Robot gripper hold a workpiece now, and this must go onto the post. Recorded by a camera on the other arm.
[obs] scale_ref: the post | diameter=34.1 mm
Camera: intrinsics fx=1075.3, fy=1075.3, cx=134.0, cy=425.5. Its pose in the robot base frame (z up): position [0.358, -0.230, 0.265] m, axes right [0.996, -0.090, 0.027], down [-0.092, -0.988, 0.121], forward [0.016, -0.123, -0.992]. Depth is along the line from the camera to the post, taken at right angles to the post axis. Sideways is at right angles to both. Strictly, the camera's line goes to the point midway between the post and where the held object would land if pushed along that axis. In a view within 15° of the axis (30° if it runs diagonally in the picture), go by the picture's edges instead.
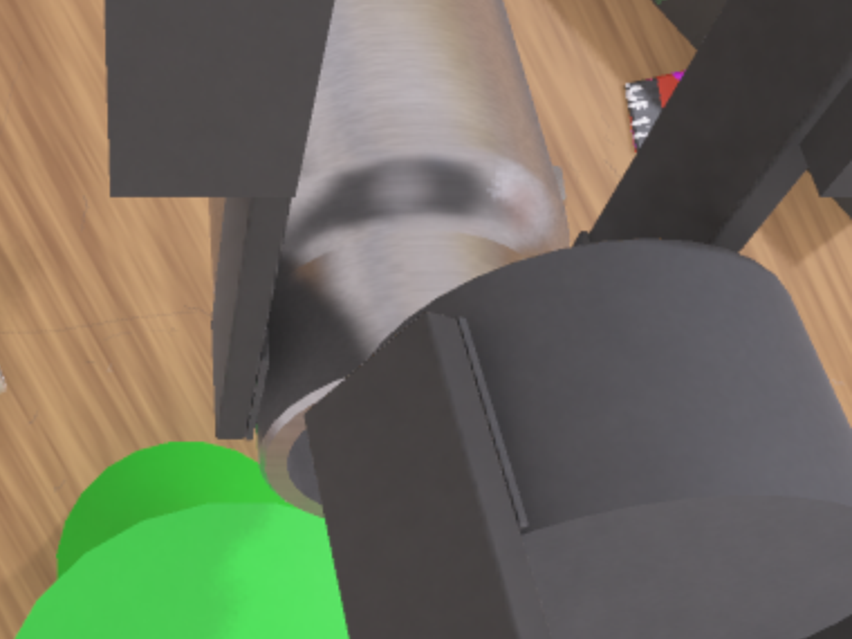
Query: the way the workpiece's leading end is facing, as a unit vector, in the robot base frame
[0.06, 0.77, -0.64]
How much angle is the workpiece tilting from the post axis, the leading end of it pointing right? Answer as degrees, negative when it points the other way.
-1
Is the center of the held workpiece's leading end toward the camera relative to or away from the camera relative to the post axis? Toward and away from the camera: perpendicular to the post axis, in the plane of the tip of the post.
toward
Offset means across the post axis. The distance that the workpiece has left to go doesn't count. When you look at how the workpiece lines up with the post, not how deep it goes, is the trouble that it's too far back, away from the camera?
No
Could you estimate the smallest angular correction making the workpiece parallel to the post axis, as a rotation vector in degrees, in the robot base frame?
[0, -1, -1]
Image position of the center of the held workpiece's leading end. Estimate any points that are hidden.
[561, 379]
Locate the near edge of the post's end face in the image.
[390, 374]
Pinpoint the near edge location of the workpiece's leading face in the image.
[549, 249]
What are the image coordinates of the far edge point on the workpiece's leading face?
[570, 475]
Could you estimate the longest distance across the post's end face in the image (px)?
313
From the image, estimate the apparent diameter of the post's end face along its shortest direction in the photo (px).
152
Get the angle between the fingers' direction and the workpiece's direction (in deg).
5
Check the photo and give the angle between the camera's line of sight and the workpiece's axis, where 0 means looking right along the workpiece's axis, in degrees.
58
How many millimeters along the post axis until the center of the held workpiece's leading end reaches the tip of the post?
2.1 mm
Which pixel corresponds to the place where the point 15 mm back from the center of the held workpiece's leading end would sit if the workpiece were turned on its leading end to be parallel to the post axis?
[599, 522]
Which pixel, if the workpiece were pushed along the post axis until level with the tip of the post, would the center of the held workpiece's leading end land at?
[556, 361]
